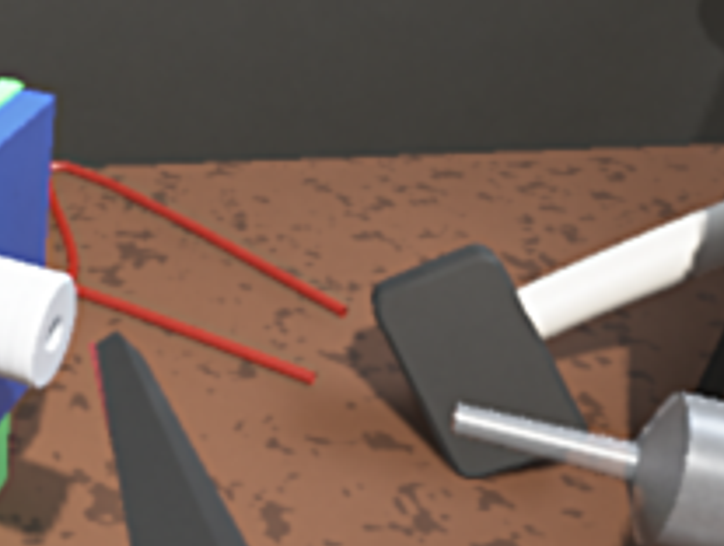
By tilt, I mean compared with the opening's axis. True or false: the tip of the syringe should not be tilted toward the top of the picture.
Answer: False

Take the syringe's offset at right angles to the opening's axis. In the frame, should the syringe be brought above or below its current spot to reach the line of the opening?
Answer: Below
